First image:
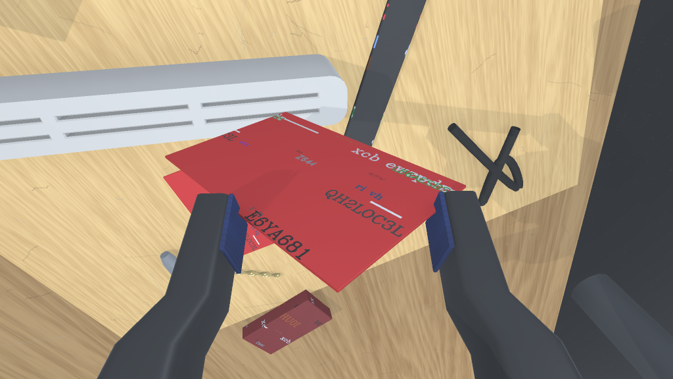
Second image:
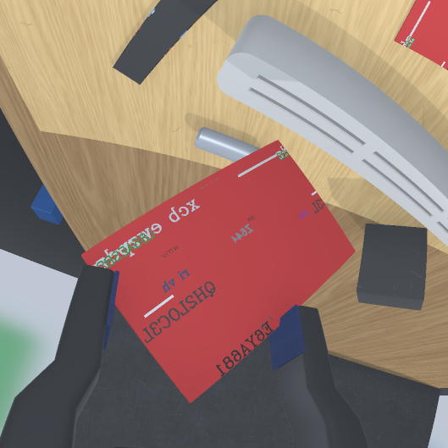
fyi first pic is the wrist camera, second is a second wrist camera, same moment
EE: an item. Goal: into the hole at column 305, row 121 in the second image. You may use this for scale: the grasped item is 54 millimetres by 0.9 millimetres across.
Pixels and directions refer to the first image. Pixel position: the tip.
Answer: (231, 132)
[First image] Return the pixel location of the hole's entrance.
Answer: (261, 100)
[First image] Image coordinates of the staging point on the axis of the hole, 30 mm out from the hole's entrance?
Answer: (265, 127)
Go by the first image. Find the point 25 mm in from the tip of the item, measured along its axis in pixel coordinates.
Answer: (269, 152)
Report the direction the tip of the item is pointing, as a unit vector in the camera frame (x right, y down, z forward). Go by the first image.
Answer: [-0.71, -0.39, 0.59]
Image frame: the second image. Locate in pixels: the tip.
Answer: (318, 195)
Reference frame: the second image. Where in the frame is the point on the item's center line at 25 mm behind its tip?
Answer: (278, 224)
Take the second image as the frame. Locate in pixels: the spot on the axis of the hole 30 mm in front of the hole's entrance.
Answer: (294, 171)
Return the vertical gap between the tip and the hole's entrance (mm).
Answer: 33
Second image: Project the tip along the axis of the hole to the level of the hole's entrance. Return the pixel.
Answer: (327, 138)
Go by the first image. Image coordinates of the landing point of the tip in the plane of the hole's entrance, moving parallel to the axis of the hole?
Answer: (232, 100)
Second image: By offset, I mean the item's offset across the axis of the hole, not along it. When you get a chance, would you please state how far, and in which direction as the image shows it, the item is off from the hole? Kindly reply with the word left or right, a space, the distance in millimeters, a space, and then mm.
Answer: right 11 mm
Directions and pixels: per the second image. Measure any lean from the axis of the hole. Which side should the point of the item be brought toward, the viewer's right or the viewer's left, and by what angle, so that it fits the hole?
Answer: The viewer's left, 29°
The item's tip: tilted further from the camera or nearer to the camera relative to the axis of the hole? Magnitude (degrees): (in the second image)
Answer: 15 deg further
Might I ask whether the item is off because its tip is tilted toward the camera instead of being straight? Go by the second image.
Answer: No
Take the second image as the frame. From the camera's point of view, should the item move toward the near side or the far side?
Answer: Toward the near side.
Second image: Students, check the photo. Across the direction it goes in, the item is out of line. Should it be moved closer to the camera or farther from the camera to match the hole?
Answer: Closer
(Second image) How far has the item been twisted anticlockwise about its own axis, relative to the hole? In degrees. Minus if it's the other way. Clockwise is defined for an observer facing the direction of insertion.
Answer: 0
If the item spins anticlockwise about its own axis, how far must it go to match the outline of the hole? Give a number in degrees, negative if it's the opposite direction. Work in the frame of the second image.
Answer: 0
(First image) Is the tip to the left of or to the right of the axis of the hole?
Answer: Left
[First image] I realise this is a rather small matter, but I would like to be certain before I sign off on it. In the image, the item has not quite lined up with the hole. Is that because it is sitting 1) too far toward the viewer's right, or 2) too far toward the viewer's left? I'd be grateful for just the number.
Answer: 2
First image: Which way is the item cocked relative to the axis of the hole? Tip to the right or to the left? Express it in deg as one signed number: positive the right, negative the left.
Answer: -32
